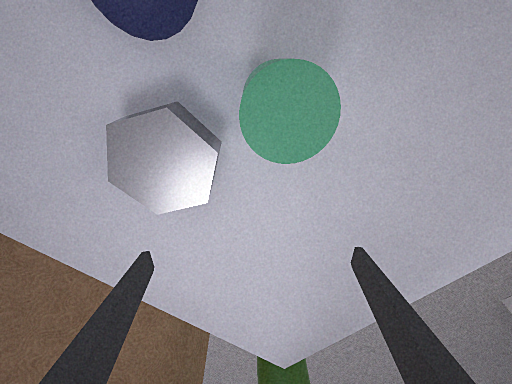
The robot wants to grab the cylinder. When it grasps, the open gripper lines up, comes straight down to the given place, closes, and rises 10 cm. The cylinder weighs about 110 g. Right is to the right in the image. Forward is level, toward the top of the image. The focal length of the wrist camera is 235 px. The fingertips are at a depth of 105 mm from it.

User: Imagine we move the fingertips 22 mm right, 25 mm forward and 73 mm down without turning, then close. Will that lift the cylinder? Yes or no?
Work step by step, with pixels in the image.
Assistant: Open fingertips: [216, 150] and [351, 148]
Their height above the table: 33 mm
Way in: clear.
The fingers overlap it by 28 mm from their tips.
They only catch its edge, so the first finger pushes it aside.
Answer: No

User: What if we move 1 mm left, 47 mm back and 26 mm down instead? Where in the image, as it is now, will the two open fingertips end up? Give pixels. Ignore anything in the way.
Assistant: [181, 281] and [321, 278]

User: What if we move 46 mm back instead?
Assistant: [170, 321] and [335, 317]

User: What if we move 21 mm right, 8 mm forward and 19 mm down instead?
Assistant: [205, 219] and [383, 215]

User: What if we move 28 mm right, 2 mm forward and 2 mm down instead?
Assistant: [214, 251] and [413, 247]
